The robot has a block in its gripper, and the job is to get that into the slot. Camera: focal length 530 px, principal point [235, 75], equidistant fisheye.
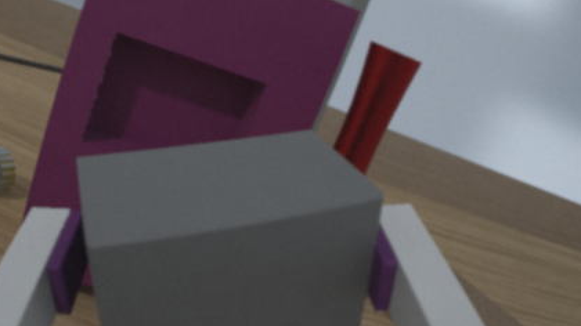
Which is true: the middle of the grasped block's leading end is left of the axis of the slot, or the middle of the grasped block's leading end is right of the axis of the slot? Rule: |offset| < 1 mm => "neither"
right

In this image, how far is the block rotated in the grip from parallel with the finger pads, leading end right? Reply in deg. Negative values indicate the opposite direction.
-16

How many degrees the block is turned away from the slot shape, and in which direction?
21° counterclockwise

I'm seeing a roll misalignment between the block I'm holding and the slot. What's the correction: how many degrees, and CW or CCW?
21° CW

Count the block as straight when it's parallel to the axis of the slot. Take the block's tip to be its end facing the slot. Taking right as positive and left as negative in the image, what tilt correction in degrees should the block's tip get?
11°

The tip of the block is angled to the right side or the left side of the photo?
It is angled to the left side.
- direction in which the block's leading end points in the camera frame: [-0.31, -0.29, 0.90]
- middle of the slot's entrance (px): [172, 113]

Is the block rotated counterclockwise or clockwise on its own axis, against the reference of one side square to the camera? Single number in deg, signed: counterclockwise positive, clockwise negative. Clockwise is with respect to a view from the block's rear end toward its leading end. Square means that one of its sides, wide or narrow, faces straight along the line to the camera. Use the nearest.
-21

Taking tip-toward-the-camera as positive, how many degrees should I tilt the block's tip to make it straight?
-4 degrees

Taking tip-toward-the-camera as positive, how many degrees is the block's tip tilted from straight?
4 degrees
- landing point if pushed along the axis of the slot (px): [187, 122]
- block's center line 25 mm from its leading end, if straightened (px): [212, 300]

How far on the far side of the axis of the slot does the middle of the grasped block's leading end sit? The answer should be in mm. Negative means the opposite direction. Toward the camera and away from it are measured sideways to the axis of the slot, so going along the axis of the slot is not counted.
3
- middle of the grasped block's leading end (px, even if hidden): [200, 218]
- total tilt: 12 degrees
